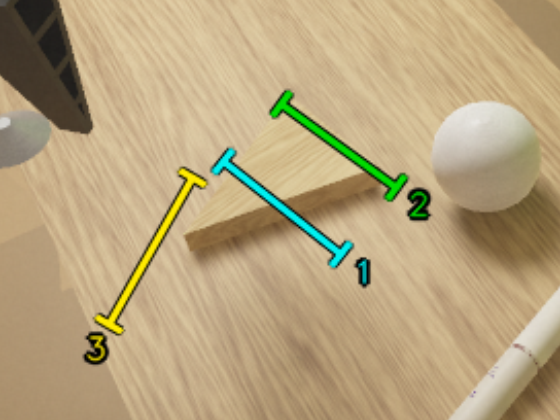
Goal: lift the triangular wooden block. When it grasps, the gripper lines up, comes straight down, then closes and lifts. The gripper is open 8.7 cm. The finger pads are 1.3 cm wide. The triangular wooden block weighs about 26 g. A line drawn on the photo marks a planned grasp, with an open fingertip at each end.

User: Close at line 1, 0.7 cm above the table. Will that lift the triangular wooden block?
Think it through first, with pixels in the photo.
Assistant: Open fingertips: (223, 161) and (340, 254)
Way in: clear.
The fingers overlap it by 0.6 cm from their tips.
Width at the pads: 3.6 cm
Once gripped, the pads press on it about 20° from head-on.
Weight: about 26 g
Center of mass: (287, 171), 1.7 cm horizontally from the middle of where it's gripped
The pads can hold that.
Answer: Yes
